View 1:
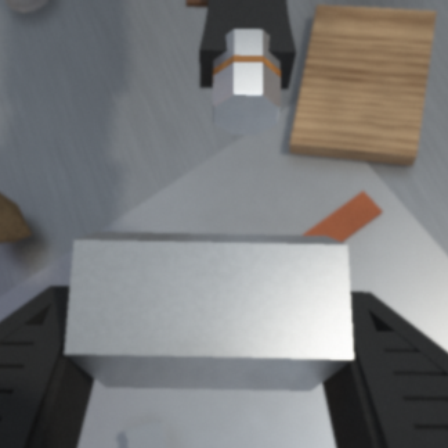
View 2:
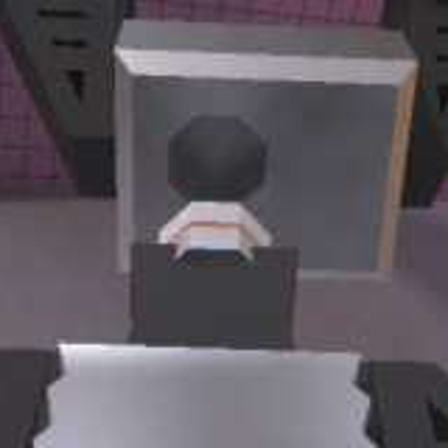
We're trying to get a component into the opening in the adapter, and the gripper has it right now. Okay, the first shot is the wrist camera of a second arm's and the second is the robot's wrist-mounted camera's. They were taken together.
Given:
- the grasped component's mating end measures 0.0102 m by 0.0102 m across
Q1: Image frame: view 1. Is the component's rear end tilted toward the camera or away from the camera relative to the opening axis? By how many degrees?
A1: 0°
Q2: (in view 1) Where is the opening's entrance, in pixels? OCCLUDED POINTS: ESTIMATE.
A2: (245, 262)
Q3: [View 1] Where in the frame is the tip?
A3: (245, 115)
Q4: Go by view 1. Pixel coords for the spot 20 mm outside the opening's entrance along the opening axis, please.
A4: (245, 138)
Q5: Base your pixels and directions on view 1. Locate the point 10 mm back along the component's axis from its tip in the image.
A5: (245, 60)
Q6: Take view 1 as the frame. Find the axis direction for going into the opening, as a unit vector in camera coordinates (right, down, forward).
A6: [-0.02, 0.97, -0.24]
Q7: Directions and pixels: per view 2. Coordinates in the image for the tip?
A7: (214, 251)
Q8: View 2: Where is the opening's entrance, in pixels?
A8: (216, 164)
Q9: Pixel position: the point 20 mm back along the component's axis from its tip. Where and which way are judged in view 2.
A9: (211, 353)
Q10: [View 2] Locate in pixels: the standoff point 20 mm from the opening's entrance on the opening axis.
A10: (214, 233)
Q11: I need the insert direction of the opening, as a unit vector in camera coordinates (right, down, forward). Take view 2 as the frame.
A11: [0.00, -0.55, 0.83]
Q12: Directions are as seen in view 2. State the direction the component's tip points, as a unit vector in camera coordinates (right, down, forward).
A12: [0.00, -0.55, 0.83]
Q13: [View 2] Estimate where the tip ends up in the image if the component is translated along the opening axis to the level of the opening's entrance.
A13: (216, 165)
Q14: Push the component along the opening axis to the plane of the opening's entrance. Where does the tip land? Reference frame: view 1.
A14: (245, 263)
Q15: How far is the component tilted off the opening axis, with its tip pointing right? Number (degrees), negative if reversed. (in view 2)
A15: 0
